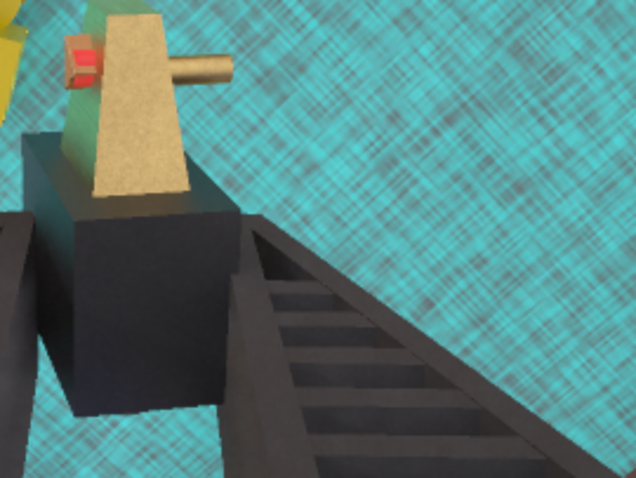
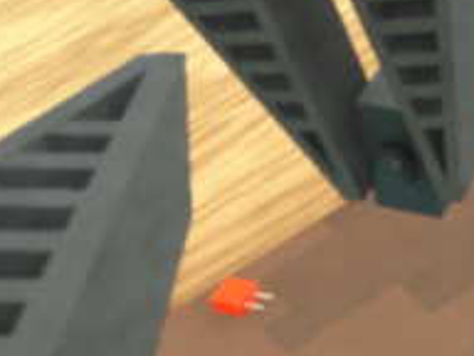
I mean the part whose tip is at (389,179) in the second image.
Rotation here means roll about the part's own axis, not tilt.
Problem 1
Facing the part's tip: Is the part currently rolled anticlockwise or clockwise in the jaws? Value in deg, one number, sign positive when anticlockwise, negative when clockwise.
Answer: -13.4

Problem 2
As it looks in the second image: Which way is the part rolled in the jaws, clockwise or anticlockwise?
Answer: Clockwise

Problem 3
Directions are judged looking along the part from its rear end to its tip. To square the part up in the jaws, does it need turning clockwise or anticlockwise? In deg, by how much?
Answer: Clockwise, 13.4 degrees
